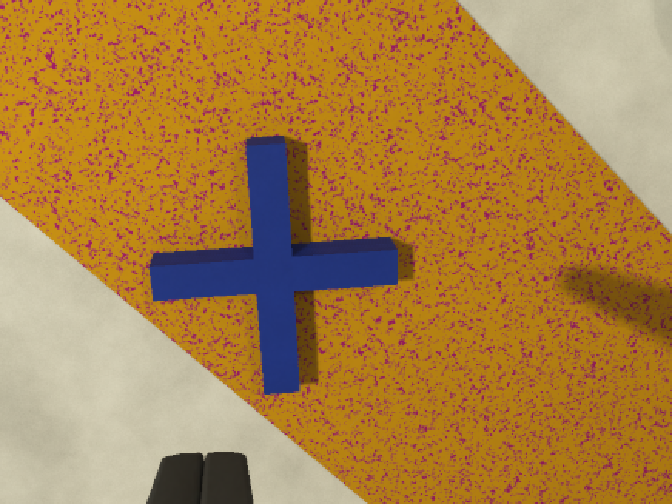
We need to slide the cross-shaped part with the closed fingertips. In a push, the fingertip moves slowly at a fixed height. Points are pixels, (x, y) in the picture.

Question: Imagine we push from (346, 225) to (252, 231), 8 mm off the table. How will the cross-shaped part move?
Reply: It slides, and turns counterclockwise by about 20° (seen from above).

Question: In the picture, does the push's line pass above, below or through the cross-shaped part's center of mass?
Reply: Above it

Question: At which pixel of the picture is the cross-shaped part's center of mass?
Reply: (273, 268)

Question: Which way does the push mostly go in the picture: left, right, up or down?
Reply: left
